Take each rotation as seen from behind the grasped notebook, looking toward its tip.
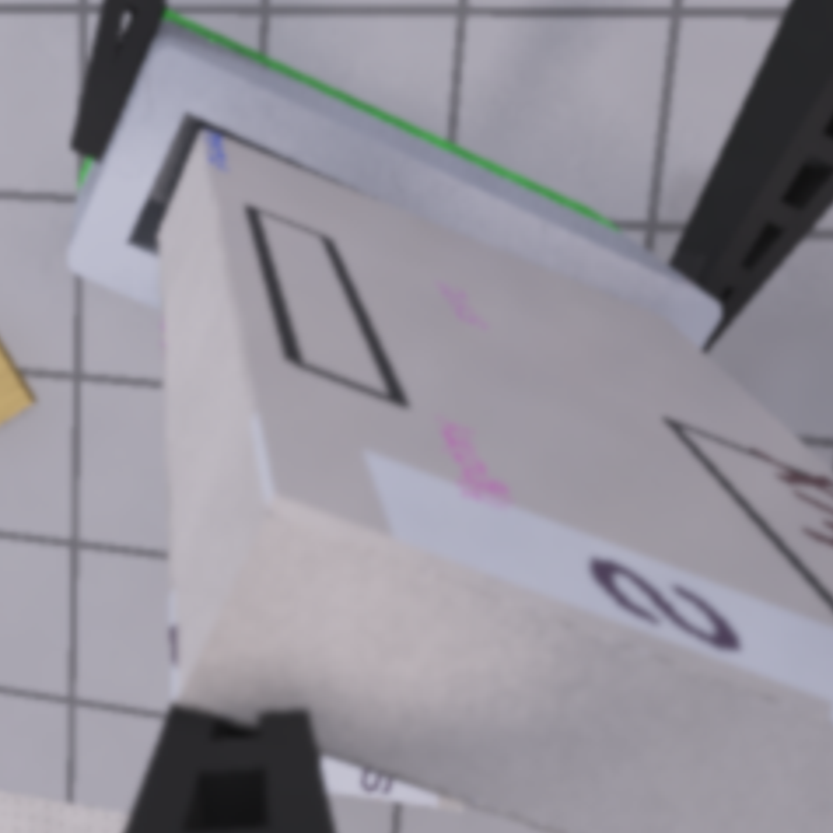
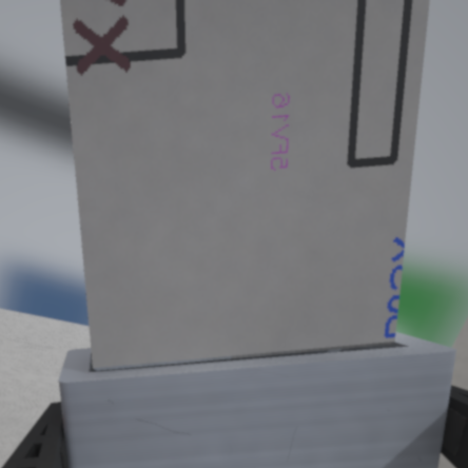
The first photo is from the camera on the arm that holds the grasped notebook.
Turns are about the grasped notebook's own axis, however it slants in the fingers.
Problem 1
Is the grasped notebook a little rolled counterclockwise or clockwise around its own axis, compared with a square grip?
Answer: Clockwise
